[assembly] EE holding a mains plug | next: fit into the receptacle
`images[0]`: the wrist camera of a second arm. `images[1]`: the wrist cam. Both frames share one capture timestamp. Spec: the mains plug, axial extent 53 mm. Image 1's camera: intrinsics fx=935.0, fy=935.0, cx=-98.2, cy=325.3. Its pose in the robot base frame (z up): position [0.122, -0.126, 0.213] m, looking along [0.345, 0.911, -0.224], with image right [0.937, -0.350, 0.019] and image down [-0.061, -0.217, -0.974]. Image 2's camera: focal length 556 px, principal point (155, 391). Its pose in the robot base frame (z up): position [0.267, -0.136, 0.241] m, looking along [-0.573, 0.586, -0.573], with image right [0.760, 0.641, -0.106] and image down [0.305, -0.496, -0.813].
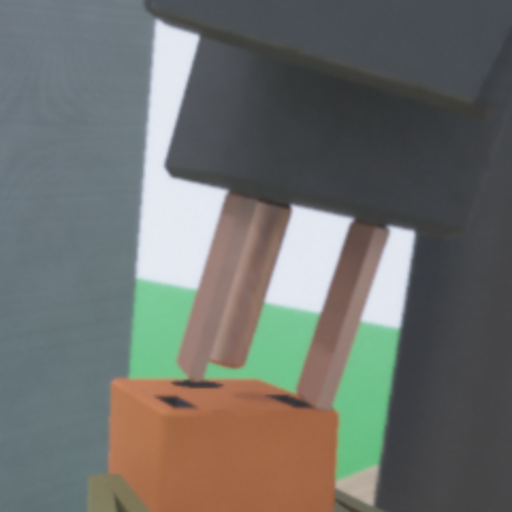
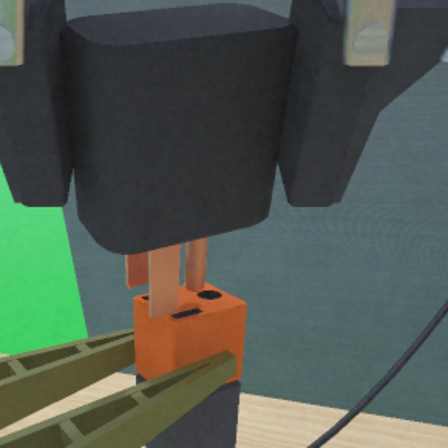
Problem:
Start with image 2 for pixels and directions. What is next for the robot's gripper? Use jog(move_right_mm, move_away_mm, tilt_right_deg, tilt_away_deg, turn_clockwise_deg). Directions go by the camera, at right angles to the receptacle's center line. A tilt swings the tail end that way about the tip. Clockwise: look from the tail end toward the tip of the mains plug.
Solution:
jog(4.2, 3.0, -1, 14, -7)
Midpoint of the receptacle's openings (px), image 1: (215, 393)
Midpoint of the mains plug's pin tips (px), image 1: (236, 376)
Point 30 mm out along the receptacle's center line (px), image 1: (226, 122)
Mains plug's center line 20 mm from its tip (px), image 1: (293, 192)
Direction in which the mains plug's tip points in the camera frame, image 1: [-0.22, 0.95, 0.21]
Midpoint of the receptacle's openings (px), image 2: (189, 299)
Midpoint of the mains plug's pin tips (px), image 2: (171, 293)
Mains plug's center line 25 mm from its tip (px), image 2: (174, 187)
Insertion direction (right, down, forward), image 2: [0.01, 0.86, 0.52]
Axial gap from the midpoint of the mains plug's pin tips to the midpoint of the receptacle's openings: 3 mm
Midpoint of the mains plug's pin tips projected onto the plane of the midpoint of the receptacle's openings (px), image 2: (171, 304)
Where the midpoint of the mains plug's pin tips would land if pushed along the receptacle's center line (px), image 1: (235, 401)

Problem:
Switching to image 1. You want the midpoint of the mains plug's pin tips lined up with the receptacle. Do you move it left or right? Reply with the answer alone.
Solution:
Left

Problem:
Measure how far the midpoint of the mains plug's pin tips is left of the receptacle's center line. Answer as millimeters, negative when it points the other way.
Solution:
-2
